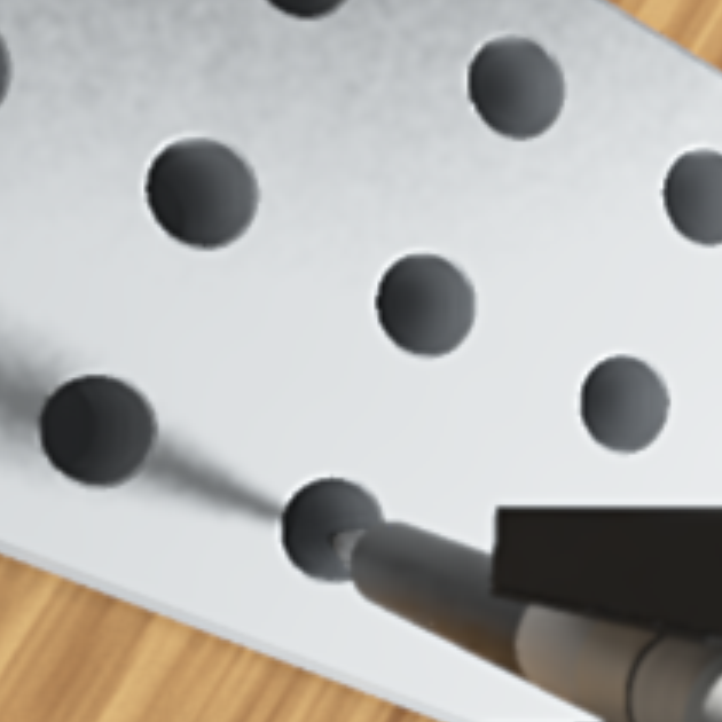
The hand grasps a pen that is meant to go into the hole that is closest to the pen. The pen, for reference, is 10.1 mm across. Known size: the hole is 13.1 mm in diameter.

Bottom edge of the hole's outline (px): (319, 579)
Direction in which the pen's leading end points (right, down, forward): [-0.44, -0.12, 0.89]
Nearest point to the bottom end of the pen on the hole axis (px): (332, 529)
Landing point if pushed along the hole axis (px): (330, 537)
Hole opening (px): (331, 529)
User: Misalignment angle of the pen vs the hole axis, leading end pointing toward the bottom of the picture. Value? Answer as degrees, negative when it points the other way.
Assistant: -3
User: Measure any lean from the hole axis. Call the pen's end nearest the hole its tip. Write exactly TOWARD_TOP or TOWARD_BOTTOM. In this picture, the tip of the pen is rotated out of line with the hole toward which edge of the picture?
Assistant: TOWARD_TOP
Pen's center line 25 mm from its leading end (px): (395, 566)
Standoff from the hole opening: 0.2 mm
